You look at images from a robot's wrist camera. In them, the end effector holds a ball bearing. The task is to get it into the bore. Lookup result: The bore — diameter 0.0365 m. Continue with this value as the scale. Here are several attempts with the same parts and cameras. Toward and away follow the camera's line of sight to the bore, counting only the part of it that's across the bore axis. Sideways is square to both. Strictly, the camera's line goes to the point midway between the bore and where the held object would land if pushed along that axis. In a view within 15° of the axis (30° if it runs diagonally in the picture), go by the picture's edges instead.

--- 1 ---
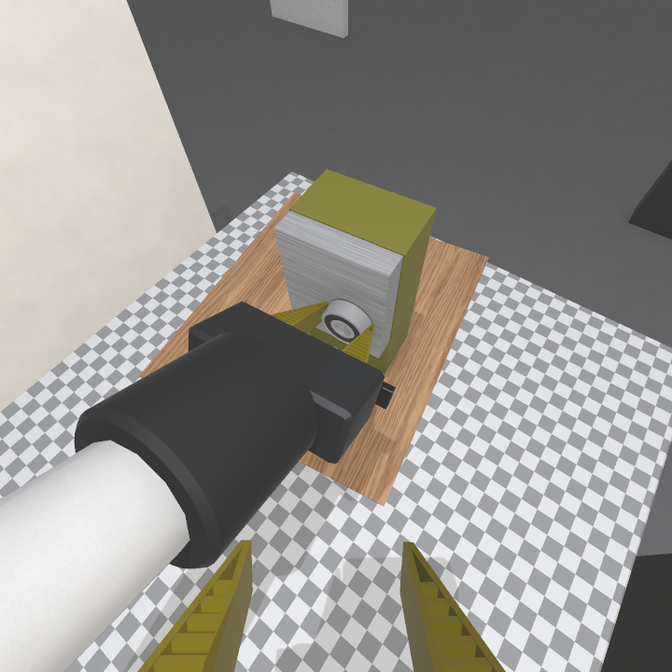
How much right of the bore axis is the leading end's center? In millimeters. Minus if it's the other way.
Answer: 0
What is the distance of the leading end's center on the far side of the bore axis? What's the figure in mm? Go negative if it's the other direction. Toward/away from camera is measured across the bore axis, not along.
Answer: 0
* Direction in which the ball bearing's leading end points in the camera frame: [0.51, -0.74, 0.44]

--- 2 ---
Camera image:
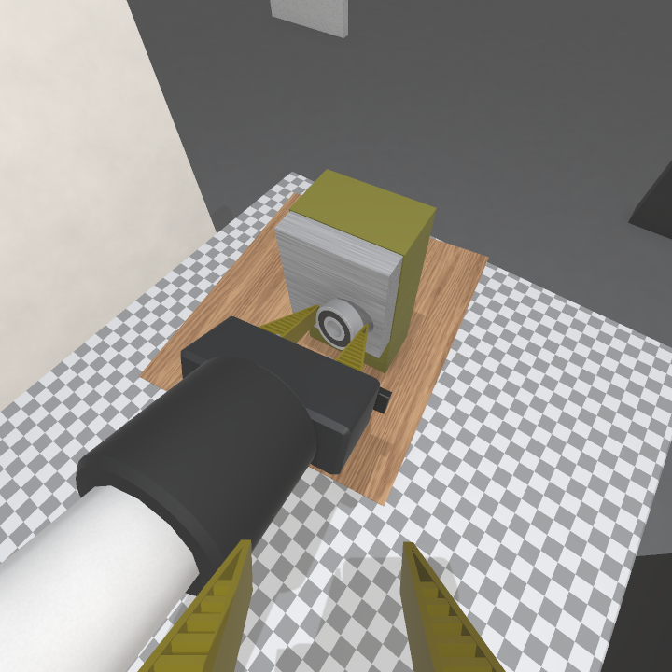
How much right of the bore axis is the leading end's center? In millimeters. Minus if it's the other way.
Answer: -2
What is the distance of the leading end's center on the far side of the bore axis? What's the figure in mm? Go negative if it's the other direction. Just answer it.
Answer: 1
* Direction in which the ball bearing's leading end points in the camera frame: [0.65, -0.51, 0.57]

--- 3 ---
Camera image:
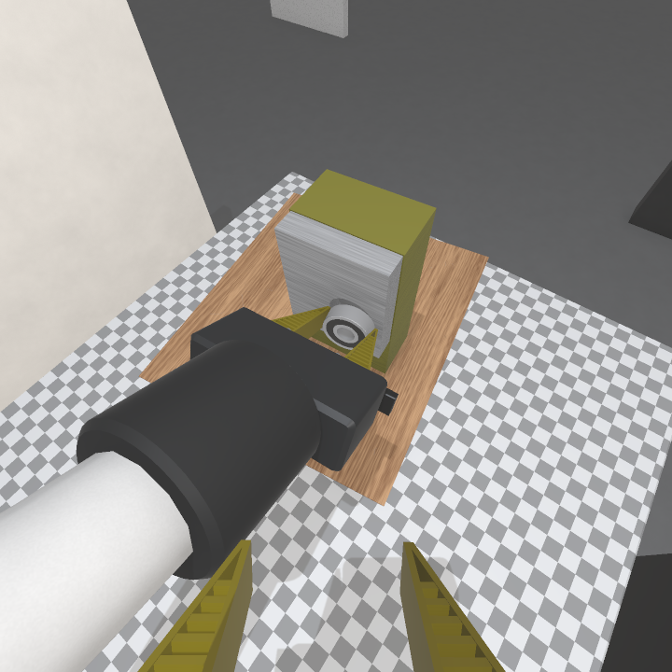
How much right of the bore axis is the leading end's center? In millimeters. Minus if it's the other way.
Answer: 2
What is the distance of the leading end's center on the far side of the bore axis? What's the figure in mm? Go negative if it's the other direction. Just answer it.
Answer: 1
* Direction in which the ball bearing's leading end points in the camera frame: [0.38, -0.74, 0.56]

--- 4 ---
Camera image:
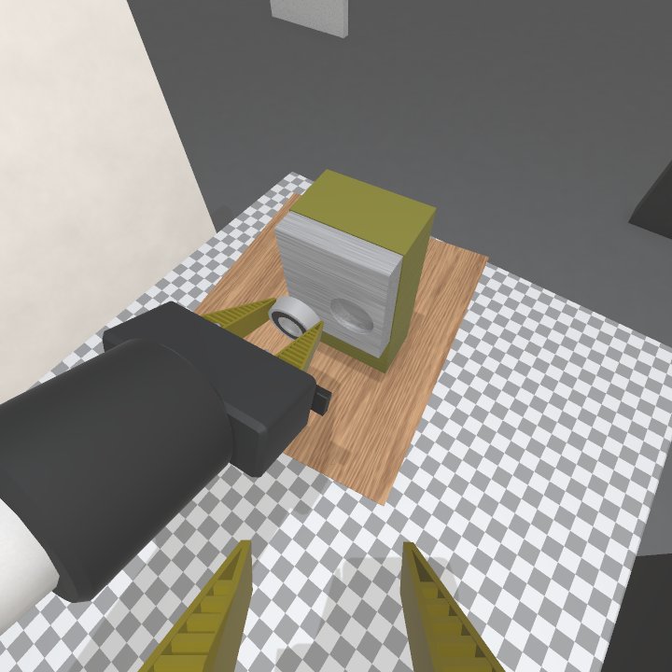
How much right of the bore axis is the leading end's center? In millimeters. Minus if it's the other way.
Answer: -30
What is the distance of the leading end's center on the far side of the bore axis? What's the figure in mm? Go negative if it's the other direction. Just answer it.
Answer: -6
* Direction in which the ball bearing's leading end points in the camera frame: [0.51, -0.74, 0.44]

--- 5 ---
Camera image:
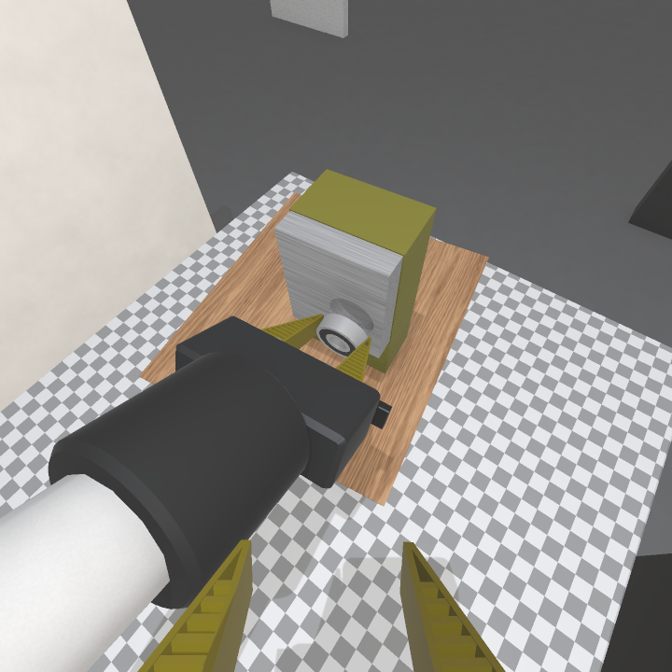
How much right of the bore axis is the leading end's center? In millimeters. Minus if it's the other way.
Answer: 3
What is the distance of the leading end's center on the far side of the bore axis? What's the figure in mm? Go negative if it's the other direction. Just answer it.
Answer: -4
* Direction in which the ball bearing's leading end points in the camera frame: [0.51, -0.76, 0.41]

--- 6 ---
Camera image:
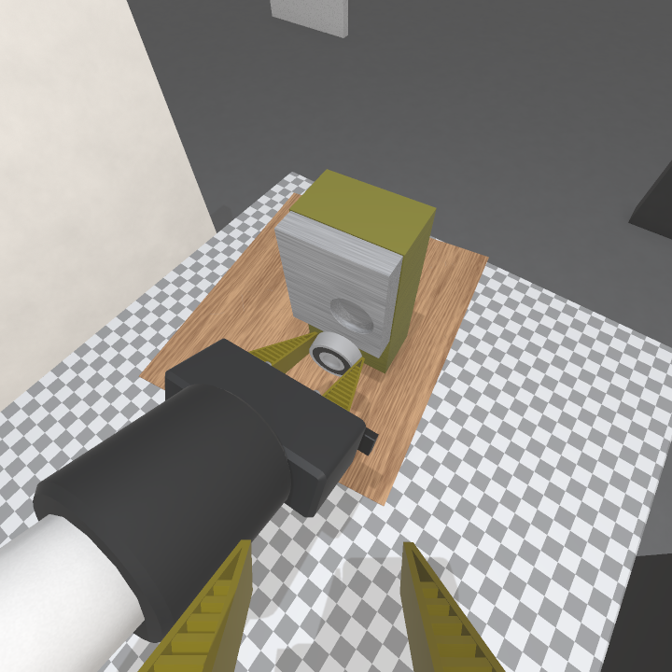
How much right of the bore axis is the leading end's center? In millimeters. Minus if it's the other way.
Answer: 6
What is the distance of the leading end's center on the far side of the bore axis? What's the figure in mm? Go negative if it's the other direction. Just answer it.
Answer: 3
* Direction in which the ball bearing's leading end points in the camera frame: [0.45, -0.74, 0.50]
